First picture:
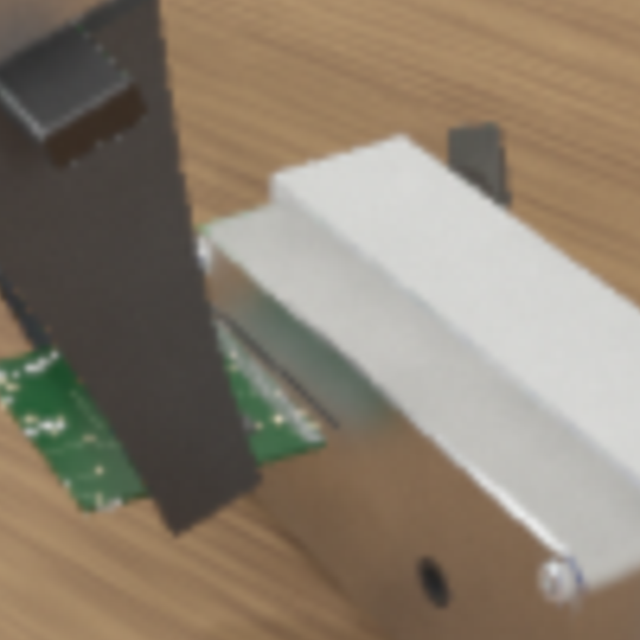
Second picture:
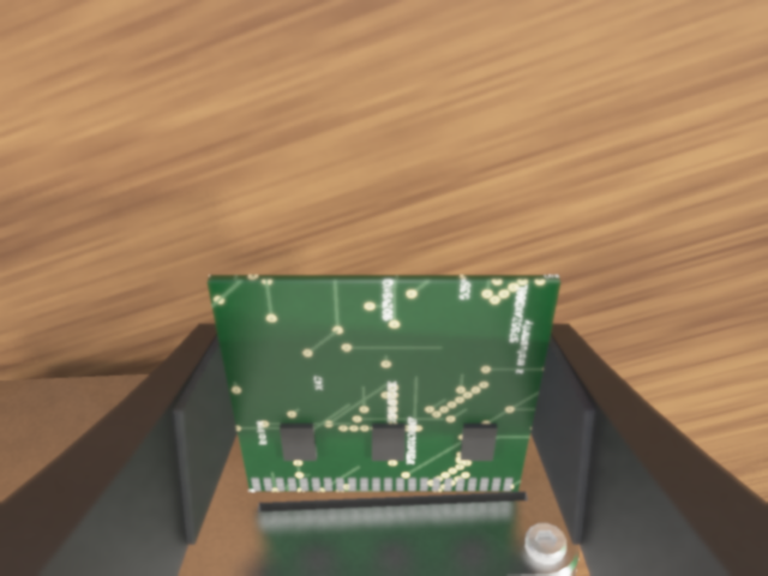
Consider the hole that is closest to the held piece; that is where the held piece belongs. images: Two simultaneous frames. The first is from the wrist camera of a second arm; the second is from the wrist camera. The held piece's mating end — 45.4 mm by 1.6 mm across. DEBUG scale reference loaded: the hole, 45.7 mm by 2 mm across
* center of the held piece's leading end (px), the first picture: (264, 375)
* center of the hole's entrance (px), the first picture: (270, 362)
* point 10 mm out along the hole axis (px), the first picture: (223, 378)
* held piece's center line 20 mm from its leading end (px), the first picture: (165, 401)
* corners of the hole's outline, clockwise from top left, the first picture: (208, 299), (339, 422), (338, 431), (208, 307)
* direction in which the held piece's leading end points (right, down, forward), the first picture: [0.88, -0.28, 0.39]
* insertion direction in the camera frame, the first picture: [0.86, -0.35, 0.38]
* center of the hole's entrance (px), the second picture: (392, 501)
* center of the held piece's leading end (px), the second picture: (384, 488)
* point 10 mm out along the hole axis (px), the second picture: (390, 463)
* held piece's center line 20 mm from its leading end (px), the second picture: (384, 411)
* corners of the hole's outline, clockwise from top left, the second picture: (259, 502), (525, 491), (527, 500), (257, 512)
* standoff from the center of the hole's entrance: 2.1 mm
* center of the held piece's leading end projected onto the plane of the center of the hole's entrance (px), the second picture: (384, 495)
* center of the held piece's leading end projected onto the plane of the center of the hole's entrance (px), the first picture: (274, 371)
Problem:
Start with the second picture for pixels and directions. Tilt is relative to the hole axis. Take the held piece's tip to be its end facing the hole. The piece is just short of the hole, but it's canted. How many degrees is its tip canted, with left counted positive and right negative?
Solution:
+2.2°
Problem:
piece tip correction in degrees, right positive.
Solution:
2.2
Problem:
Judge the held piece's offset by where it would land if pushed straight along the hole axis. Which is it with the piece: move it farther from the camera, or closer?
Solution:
Move it closer to the camera, 1.2 mm.
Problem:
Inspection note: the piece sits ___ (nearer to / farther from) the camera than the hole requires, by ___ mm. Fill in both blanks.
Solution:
Farther from, 1.2 mm
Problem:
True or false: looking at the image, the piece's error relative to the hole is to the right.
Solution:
False
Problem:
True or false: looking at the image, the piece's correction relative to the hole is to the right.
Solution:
True
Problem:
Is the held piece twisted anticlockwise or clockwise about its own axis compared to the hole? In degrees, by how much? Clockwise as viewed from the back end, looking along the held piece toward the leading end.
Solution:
clockwise, 1.2°
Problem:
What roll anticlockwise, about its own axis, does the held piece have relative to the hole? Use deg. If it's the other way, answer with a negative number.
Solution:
-1.2
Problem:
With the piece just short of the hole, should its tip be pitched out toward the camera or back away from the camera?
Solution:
Out toward the camera
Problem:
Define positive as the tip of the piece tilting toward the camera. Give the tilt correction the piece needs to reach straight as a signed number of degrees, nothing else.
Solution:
3.1
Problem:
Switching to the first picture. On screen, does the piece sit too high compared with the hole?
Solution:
No
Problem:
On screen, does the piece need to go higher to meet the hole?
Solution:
Yes
